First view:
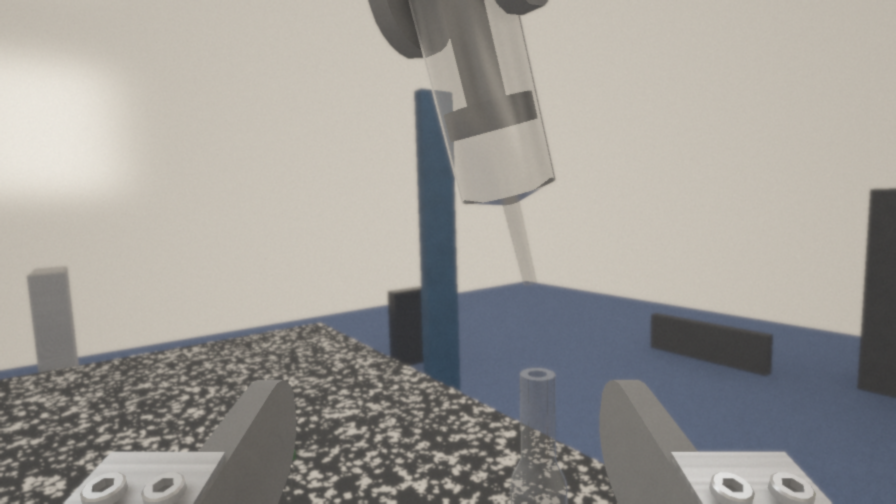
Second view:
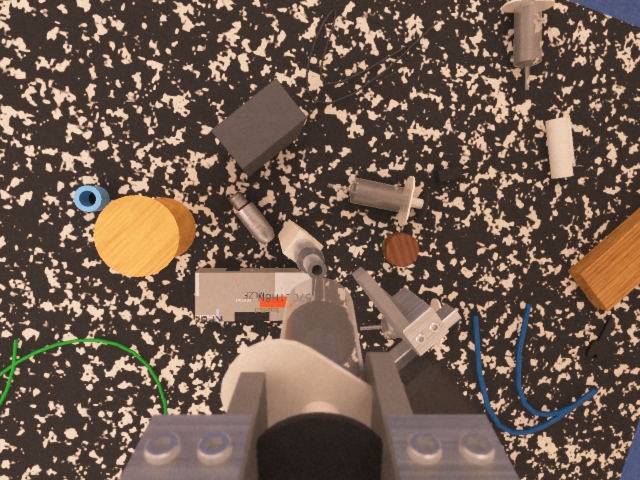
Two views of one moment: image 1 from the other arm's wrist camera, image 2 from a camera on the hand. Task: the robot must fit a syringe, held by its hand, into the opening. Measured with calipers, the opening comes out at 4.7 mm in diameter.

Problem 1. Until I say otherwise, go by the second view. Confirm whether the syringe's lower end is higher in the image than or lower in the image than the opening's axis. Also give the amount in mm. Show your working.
Tip at (319, 280), opening at (317, 270)
Gap along the axis ≈ 22.2 mm
Pushed straight in, it lands at (313, 270)
Its miss has a component of 0.0 px toward the bottom of the picture
Scale that way ≈ 2.3 px/mm
Offset = 0.0 / 2.3 = 0.0 mm
Answer: 0.0 mm

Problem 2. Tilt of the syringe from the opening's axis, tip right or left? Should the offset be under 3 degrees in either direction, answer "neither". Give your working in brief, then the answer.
Tip at (319, 280)
50 mm back along its center line: (319, 357)
If it were straight, that would be at (342, 317)
The difference has a component of 22.0 px left
At about 3.77 px/mm, that's 22.0 / 3.77 = 5.8 mm
Its rear end leans asin(5.8 / 50) = 7° that way, so its tip points right
Answer: Right

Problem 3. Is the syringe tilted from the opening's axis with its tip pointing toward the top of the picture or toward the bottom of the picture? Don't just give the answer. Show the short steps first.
Tip at (319, 280)
50 mm back along its center line: (319, 357)
If it were straight, that would be at (342, 317)
The difference has a component of 41.4 px toward the bottom of the picture
At about 3.71 px/mm, that's 41.4 / 3.71 = 11.2 mm
Its rear end leans asin(11.2 / 50) = 13° that way, so its tip points toward the top of the picture
Answer: Up
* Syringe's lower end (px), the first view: (530, 282)
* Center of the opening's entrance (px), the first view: (537, 373)
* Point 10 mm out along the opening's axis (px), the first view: (537, 333)
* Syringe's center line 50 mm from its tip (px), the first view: (479, 70)
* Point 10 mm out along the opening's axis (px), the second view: (320, 274)
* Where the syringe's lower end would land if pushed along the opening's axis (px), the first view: (531, 372)

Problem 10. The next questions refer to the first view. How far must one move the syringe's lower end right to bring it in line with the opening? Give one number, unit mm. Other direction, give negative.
1.5
